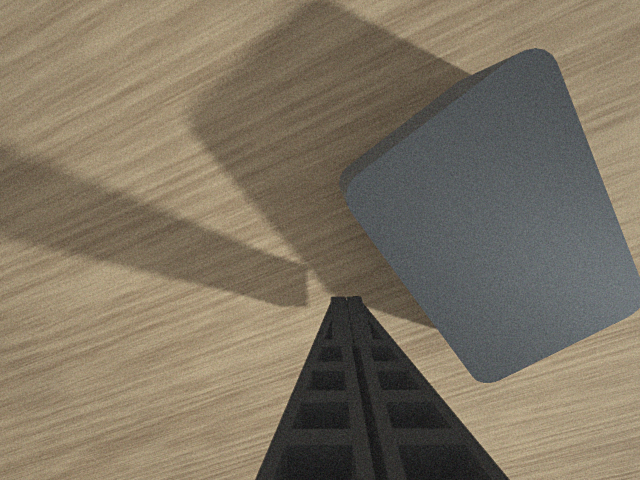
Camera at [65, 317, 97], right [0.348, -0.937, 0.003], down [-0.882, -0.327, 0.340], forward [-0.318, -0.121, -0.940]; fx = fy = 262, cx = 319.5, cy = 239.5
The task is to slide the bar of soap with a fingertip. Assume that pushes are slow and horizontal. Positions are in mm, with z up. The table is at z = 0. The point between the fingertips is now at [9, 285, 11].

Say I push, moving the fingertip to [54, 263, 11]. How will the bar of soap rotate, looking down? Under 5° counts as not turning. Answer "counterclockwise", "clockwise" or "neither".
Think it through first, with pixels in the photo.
The push goes from [345, 317] to [451, 234].
In the photo, it goes mostly right.
The center of mass is at [479, 238]. Projected to the push's height, it's at [475, 235].
The push's line passes above the center of mass.
Pushing right, above the center of mass, turns it clockwise.
Answer: clockwise

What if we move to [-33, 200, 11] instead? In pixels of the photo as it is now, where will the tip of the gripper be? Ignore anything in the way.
[475, 436]

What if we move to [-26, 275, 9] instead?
[336, 382]

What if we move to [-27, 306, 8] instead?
[269, 363]

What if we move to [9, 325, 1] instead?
[253, 274]

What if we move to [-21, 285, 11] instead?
[318, 372]
